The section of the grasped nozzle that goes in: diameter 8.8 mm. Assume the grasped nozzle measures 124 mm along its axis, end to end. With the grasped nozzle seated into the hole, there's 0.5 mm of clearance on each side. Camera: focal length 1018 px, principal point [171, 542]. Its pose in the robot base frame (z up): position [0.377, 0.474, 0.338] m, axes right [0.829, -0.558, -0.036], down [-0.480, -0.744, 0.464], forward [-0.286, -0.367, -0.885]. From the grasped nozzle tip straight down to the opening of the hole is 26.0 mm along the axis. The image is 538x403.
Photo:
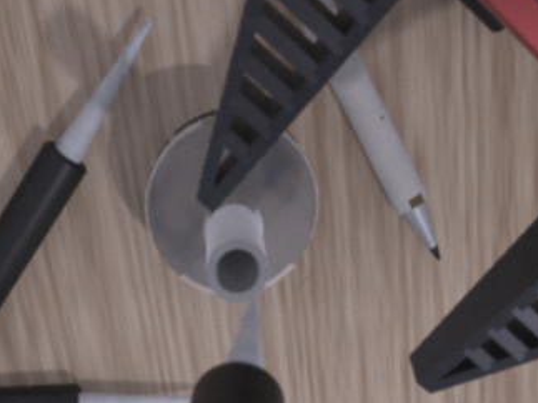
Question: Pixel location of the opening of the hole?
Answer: [237, 271]
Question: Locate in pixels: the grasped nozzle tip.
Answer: [253, 301]
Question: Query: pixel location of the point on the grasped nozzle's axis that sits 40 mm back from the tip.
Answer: [239, 390]
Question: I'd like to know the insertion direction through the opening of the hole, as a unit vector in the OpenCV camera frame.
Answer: [0.04, -0.46, 0.89]
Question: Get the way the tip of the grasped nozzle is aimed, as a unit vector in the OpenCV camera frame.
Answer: [0.12, -0.57, 0.82]
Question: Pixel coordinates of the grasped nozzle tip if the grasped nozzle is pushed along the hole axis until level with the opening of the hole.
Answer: [249, 272]
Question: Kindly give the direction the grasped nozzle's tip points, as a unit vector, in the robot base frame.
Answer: [0.14, 0.05, -0.99]
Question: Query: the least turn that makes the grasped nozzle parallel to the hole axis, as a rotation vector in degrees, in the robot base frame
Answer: [-3, 8, 0]
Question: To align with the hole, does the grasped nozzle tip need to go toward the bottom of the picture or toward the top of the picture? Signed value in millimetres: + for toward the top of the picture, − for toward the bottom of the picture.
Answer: 0.1
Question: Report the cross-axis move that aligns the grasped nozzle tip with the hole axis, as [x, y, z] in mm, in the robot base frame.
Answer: [-2.2, 1.6, 0.0]
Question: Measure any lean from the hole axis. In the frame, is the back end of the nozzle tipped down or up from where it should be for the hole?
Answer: down
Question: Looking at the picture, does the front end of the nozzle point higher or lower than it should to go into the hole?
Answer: higher
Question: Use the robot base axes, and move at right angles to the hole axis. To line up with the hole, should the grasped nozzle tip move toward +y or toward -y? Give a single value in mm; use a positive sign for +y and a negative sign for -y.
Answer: 1.6
